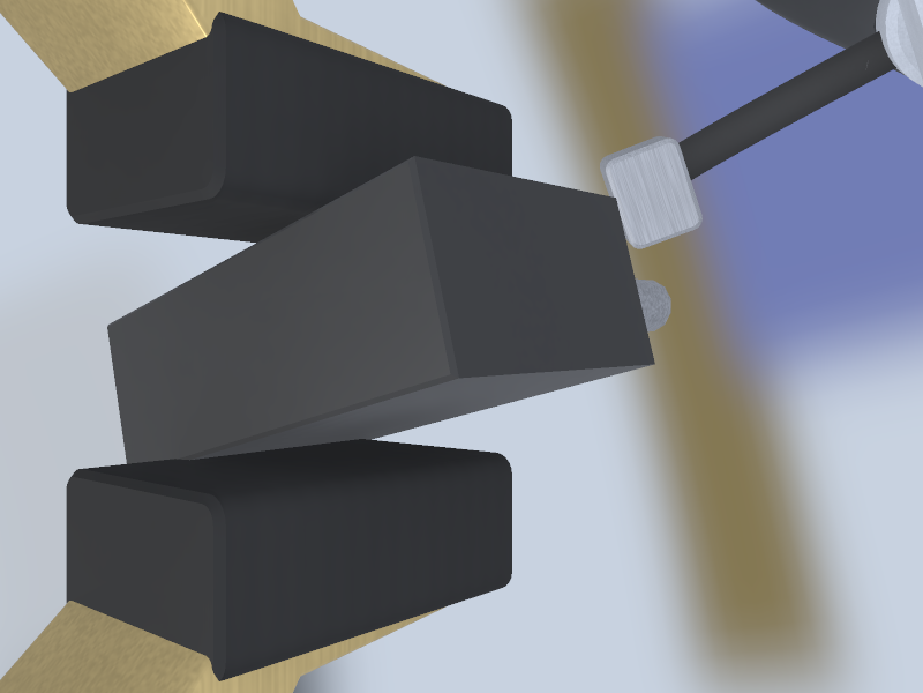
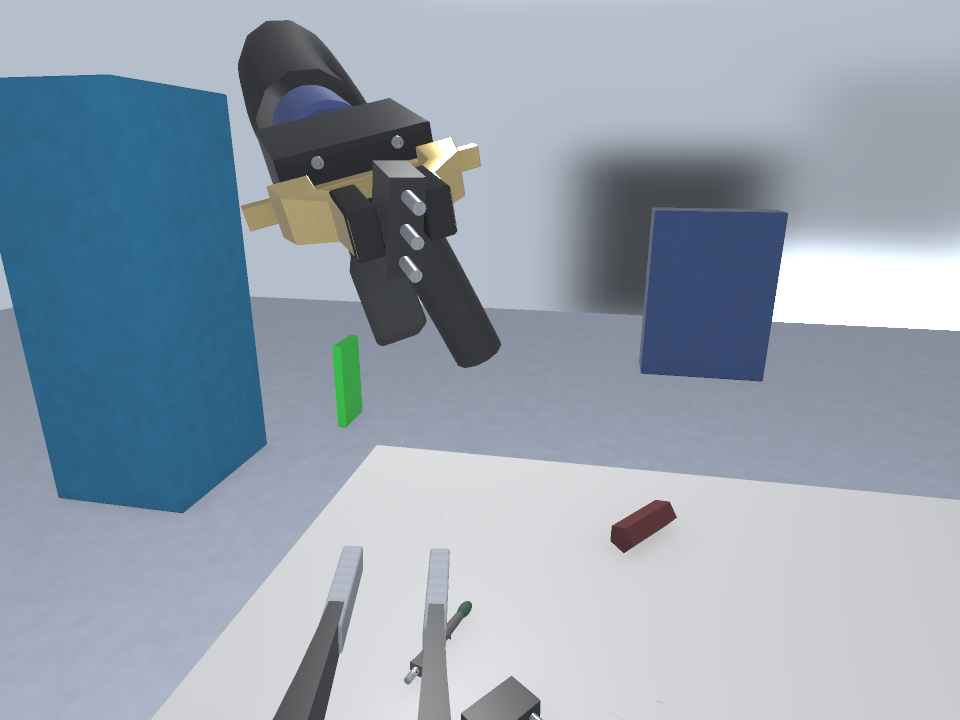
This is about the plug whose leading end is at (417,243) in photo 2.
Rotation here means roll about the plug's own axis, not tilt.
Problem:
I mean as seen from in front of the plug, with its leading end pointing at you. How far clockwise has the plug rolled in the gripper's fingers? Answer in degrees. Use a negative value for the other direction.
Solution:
14

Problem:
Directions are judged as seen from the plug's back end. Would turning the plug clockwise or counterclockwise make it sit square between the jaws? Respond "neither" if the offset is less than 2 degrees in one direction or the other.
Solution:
clockwise

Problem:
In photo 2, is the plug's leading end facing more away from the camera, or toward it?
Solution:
toward

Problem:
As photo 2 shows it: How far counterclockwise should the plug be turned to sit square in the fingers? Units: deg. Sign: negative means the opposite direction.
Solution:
14
